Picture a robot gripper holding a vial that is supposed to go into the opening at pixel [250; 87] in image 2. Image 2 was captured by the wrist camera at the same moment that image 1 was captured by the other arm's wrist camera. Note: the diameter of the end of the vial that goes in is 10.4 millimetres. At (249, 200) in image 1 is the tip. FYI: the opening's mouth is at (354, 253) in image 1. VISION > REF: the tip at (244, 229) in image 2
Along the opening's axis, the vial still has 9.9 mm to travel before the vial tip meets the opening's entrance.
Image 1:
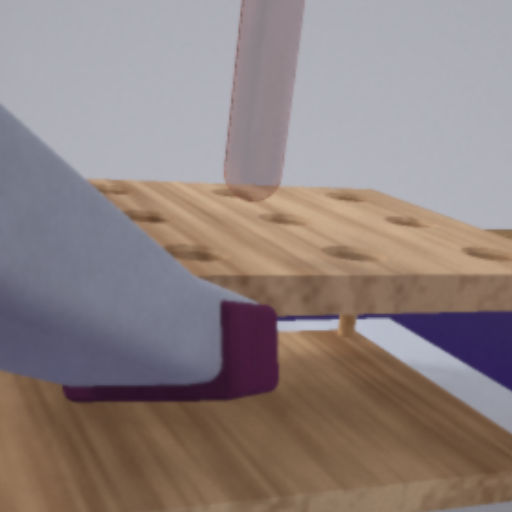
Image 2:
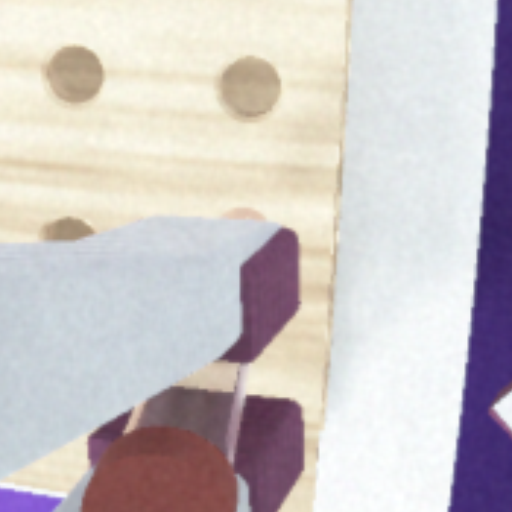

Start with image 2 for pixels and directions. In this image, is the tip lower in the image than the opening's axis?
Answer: yes

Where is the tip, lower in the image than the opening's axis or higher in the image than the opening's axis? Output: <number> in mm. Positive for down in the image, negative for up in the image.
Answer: 23

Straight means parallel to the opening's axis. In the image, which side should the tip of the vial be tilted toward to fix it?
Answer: Right

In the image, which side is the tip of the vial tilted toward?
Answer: Left
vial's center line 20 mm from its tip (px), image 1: (263, 84)
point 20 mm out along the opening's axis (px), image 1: (367, 148)
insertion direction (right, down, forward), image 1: [-0.10, 0.94, 0.34]
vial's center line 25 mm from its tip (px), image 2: (231, 272)
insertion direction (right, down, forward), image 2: [0.10, -0.04, 0.99]
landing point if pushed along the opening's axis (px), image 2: (251, 216)
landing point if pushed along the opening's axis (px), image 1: (244, 254)
